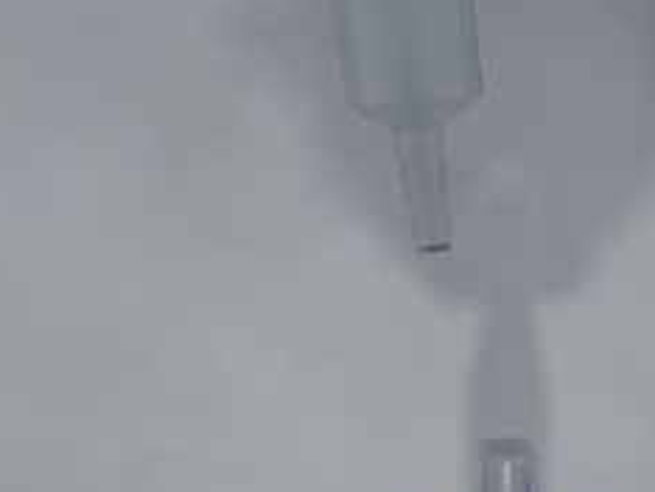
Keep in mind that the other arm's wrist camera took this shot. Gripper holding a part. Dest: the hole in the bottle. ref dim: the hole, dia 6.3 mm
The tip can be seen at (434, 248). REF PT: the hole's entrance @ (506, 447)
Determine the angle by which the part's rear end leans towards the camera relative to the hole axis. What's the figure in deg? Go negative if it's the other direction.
3

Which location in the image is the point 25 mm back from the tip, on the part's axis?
(402, 18)

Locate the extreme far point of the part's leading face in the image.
(435, 245)

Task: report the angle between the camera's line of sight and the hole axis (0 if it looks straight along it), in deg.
65°

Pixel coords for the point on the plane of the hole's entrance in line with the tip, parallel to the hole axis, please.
(444, 445)

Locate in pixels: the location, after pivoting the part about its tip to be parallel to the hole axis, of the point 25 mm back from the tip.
(424, 19)
